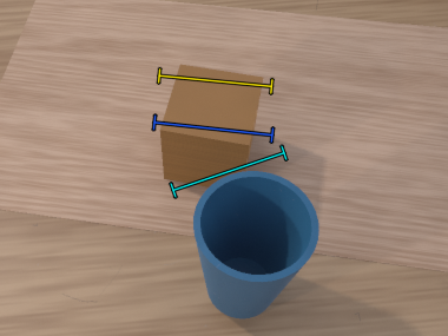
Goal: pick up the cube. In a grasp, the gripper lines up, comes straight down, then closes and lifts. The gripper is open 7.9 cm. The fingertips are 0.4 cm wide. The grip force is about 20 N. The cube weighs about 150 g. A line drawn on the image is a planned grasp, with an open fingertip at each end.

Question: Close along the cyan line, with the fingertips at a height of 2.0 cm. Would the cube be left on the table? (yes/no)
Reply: yes
